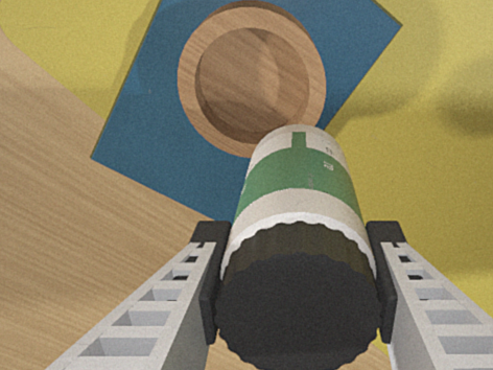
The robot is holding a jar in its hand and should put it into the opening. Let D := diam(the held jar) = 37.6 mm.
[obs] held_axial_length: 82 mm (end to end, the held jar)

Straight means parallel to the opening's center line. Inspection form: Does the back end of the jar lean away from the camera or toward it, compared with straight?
The back end leans 5° toward the camera.
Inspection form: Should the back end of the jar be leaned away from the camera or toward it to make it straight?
The back end should be leaned 5° away from the camera.
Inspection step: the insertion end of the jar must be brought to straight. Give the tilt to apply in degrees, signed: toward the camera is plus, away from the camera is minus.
5°
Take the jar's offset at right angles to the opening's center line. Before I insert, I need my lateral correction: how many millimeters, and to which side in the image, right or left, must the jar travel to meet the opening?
16.4 mm, left
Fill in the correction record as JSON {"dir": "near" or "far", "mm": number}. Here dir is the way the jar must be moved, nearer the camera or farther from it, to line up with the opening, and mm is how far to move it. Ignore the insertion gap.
{"dir": "near", "mm": 25.7}
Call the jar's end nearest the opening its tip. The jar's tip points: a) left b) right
b
